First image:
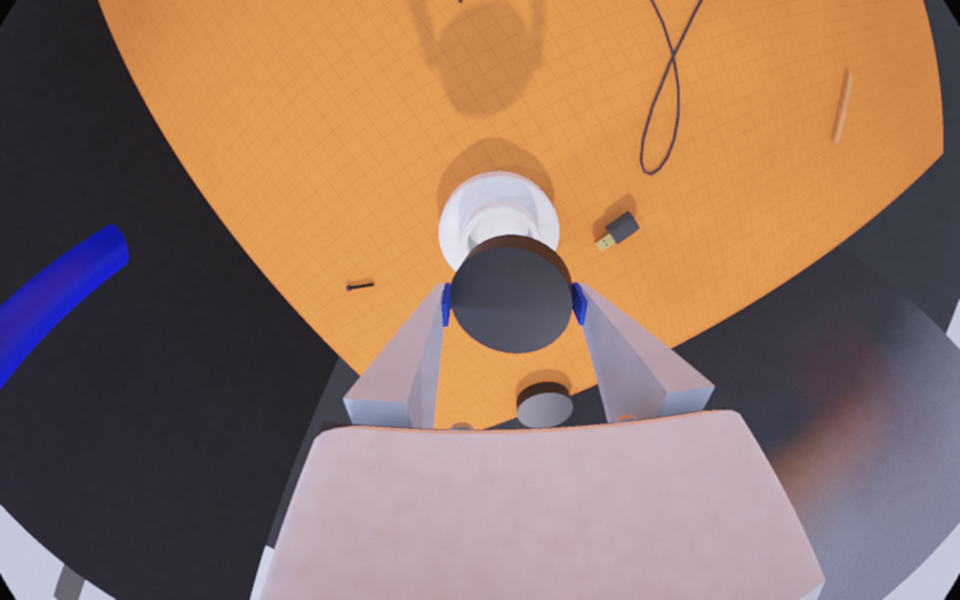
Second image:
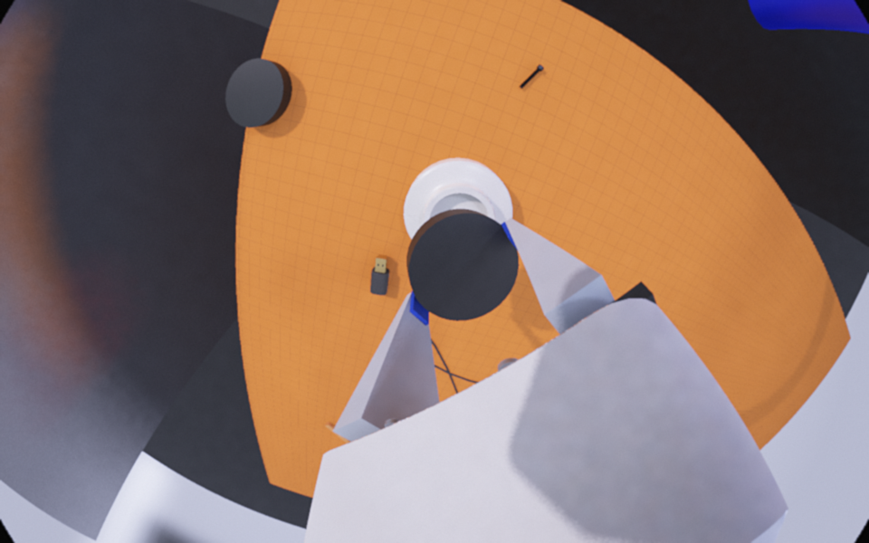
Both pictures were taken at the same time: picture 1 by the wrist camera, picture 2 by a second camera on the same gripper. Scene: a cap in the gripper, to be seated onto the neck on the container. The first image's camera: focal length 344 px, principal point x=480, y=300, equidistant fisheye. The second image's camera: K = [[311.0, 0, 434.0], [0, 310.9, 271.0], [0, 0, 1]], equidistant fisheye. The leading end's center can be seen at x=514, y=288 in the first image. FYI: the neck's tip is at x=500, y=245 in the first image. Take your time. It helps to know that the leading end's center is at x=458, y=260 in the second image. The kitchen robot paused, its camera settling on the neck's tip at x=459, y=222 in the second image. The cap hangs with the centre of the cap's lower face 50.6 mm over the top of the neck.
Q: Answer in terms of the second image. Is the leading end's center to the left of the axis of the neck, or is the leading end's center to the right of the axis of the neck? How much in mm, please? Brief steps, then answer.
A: Leading end at x=458, y=260, neck at x=459, y=222
Gap along the axis ≈ 50.6 mm
Pushed straight on, it lands at x=455, y=226
Its miss has a component of 4.5 px to the left
Scale that way ≈ 1.55 px/mm
Offset = 4.5 / 1.55 = 2.9 mm
So: Left, 2.9 mm
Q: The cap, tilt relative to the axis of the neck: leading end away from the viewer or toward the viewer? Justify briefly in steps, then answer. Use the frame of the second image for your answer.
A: Leading end at x=458, y=260
10 mm back along its center line: x=463, y=266
If it were straight, that would be at x=459, y=269
The difference has a component of 2.3 px toward the viewer
At about 1.9 px/mm, that's 2.3 / 1.9 = 1.2 mm
Its back end leans asin(1.2 / 10) = 7° that way, so its leading end points away from the viewer
So: Away
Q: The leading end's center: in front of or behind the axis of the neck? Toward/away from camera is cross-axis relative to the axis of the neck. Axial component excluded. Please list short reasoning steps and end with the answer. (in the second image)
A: The second image: leading end at x=458, y=260, neck at x=459, y=222
The first image: leading end at x=514, y=288, neck at x=500, y=245
Let g be the gap along the axis, d the offset away from the second image's camera, and s the offset to the right in the second image
s ≈ -2.9 mm
In the second image it looks 18.8 mm out along the axis: 0.33 g + 0.94 d + 0.02 s = 18.8
In the first image it looks 20.1 mm out along the axis: 0.39 g - 0.7 d - 0.6 s = 20.1
Solving: g = 51.0 mm, d = 2.2 mm
So: Behind
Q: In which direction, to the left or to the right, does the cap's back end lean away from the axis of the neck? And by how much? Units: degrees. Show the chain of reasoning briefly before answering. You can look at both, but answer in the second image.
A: Leading end at x=458, y=260
10 mm back along its center line: x=463, y=266
If it were straight, that would be at x=459, y=269
The difference has a component of 4.3 px to the right
At about 2.14 px/mm, that's 4.3 / 2.14 = 2.0 mm
Its back end leans asin(2.0 / 10) = 12° that way, so its leading end points to the left
So: Right, 12 degrees
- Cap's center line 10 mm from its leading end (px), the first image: x=511, y=299
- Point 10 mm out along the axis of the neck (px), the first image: x=501, y=252
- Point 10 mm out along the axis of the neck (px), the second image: x=460, y=227
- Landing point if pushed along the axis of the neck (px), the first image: x=507, y=244
